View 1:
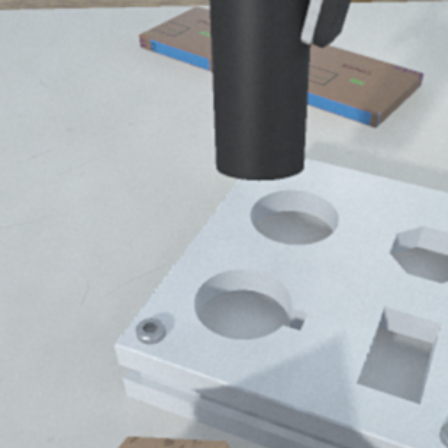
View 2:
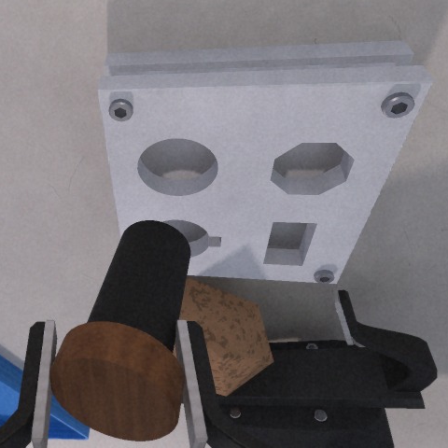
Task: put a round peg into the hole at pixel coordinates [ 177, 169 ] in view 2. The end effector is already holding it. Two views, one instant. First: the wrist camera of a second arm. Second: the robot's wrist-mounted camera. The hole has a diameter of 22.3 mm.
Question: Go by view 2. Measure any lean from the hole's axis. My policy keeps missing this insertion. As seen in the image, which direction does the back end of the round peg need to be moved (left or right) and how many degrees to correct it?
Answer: Right, 8 degrees

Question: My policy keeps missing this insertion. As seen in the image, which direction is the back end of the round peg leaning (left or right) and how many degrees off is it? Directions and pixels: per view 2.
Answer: Left, 8 degrees

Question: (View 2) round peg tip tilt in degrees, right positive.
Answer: 8

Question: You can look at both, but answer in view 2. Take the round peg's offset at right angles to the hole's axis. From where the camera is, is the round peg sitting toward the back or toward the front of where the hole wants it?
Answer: back

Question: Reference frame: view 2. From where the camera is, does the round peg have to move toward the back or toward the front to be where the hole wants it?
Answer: front

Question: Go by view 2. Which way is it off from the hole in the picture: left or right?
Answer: Left

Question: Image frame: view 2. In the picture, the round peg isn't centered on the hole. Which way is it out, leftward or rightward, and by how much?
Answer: Leftward, 4.9 mm

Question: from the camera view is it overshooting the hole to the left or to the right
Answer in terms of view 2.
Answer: to the left

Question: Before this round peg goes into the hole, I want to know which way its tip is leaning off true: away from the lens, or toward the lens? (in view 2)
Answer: Away from the lens

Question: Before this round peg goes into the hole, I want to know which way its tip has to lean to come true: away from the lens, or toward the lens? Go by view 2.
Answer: Toward the lens

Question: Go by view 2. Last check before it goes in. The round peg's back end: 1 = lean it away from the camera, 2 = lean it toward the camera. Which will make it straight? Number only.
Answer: 1
